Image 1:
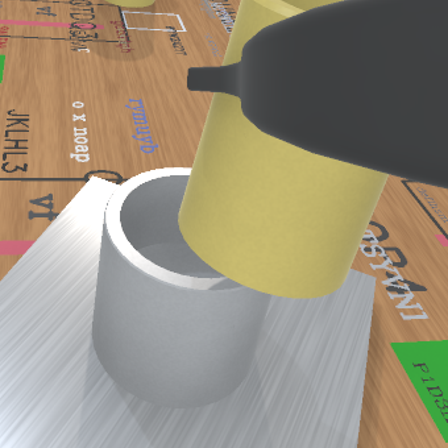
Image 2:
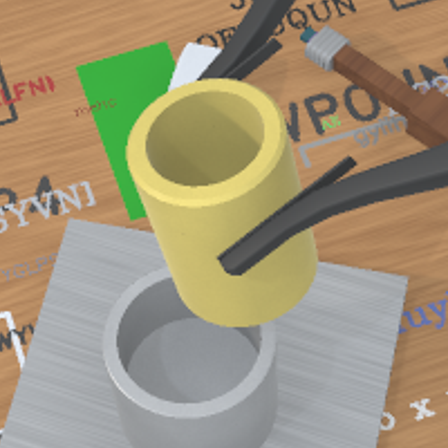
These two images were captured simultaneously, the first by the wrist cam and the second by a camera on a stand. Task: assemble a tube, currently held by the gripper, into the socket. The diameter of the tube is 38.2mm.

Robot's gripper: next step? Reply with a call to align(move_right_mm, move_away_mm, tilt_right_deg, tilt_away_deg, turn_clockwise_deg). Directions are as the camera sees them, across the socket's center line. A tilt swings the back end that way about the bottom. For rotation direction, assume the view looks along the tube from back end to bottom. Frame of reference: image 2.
align(-16.7, -13.5, 8, -6, 0)
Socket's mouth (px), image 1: (195, 221)
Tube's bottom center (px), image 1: (261, 238)
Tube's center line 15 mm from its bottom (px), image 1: (282, 180)
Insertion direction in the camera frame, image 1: [-0.12, 0.88, 0.47]
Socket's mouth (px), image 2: (189, 337)
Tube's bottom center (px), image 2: (245, 265)
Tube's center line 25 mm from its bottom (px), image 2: (227, 209)
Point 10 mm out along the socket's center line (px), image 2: (186, 320)
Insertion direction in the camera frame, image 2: [0.01, 0.44, 0.90]
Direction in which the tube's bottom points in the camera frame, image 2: [0.17, 0.51, 0.84]
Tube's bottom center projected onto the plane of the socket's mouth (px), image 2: (247, 287)
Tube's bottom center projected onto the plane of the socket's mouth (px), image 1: (251, 277)
